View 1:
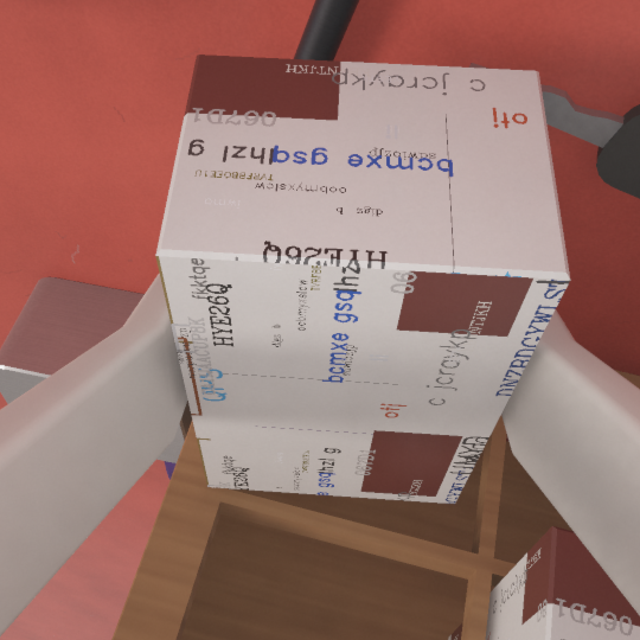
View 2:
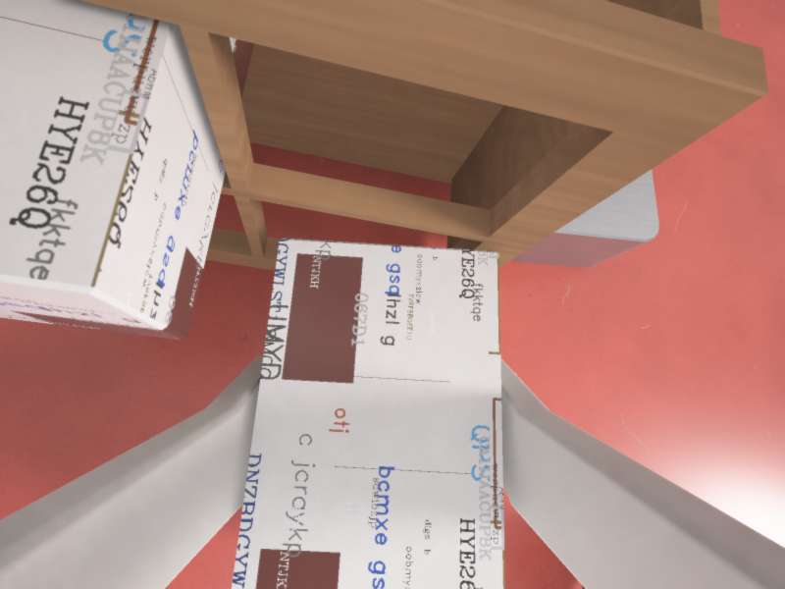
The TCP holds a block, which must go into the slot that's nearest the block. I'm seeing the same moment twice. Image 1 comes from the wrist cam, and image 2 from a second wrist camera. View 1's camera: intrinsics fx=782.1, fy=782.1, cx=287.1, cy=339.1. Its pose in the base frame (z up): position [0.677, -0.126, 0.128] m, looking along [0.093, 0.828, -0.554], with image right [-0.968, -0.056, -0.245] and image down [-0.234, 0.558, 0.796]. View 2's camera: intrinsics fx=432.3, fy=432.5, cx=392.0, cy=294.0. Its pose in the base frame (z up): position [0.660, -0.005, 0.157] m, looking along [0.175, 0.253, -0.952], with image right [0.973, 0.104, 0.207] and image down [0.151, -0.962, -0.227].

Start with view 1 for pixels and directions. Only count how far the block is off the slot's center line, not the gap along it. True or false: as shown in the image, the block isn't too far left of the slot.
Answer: False
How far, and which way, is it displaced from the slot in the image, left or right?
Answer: 9 mm left
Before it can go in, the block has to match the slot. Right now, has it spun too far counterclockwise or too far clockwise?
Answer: counterclockwise
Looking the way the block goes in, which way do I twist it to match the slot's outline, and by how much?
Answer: Clockwise, 10.2°
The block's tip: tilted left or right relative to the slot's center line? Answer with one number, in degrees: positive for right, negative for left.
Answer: 2.5
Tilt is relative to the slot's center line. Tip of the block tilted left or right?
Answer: Right
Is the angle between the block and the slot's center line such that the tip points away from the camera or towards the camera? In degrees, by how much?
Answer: away, 2.5°
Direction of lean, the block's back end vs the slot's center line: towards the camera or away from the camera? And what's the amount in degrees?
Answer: towards, 2.5°
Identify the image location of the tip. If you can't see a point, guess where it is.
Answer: (334, 413)
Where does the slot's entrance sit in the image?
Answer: (368, 434)
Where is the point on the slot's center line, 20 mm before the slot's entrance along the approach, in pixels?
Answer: (381, 391)
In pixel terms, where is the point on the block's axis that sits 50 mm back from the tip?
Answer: (348, 286)
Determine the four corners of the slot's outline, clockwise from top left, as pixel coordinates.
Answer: (274, 332), (497, 386), (478, 554), (224, 487)
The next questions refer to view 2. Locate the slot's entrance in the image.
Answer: (359, 250)
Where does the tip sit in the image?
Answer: (387, 271)
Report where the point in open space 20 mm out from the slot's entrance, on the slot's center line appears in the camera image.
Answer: (350, 318)
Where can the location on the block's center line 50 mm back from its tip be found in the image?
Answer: (377, 454)
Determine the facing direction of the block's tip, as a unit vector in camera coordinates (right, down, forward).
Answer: [0.05, -0.96, 0.29]
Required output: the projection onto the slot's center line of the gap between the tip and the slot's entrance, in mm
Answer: 4 mm
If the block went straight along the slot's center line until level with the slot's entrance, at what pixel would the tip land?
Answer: (389, 256)
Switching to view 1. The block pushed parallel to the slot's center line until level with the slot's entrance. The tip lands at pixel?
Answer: (332, 422)
